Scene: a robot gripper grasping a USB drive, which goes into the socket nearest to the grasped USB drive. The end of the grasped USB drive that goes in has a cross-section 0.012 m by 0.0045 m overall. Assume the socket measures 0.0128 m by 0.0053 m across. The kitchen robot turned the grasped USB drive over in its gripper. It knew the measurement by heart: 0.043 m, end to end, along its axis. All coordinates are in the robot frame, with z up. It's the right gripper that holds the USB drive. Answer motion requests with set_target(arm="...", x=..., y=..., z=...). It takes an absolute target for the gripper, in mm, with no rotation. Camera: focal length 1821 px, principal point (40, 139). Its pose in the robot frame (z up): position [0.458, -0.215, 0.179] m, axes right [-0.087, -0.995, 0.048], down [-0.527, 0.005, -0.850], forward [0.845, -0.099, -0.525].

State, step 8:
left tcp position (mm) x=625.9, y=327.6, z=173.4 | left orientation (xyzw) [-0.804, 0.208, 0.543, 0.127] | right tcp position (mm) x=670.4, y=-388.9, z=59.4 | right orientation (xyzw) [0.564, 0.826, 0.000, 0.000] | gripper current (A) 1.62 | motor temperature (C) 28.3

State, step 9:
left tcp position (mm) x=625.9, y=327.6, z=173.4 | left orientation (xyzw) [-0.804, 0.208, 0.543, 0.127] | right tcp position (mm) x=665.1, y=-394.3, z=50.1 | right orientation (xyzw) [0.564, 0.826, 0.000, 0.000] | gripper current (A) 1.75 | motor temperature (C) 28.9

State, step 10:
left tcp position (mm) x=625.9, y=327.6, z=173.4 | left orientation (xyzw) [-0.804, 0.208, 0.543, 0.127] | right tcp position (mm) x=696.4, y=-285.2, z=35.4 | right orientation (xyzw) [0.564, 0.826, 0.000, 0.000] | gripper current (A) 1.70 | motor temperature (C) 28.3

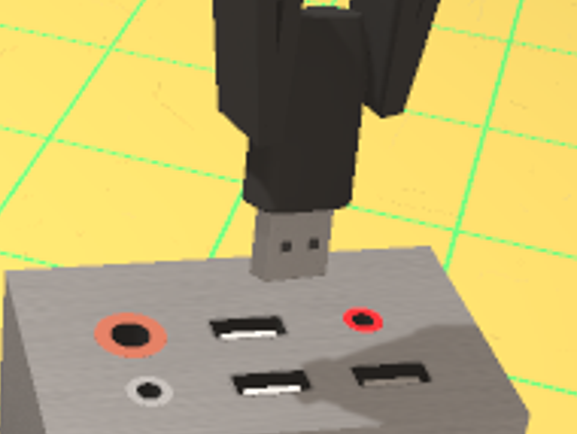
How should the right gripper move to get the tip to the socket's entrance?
set_target(arm="right", x=696.4, y=-285.1, z=13.3)
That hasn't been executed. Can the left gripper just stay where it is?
set_target(arm="left", x=625.9, y=327.6, z=173.4)
